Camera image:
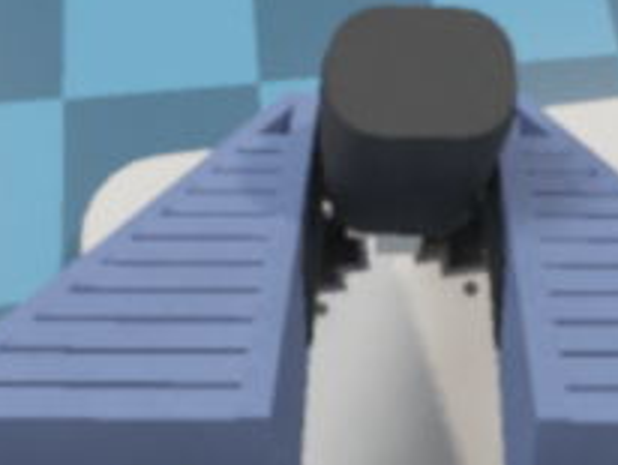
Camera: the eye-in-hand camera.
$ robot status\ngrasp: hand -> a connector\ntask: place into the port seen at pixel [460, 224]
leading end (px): (395, 210)
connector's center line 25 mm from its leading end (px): (405, 159)
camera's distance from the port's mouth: 15.4 cm
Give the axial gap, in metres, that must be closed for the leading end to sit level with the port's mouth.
Hard to tell when looking along the axis: about 0.0000 to 0.0170 m. A look from the side would settle it.
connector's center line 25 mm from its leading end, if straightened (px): (398, 148)
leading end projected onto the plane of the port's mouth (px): (394, 235)
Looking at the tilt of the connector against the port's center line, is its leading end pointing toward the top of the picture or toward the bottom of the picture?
up
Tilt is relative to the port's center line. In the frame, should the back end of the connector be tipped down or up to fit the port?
up
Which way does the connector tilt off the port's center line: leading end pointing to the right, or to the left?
left
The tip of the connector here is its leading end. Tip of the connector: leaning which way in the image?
Left
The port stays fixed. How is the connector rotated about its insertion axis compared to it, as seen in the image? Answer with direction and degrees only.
clockwise 8 degrees
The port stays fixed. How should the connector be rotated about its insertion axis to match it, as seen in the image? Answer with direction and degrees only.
counterclockwise 8 degrees
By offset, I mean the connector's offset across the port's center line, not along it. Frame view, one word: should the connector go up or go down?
up
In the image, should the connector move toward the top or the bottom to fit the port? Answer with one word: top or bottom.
top
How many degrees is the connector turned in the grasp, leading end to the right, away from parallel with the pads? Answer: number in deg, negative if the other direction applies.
-3
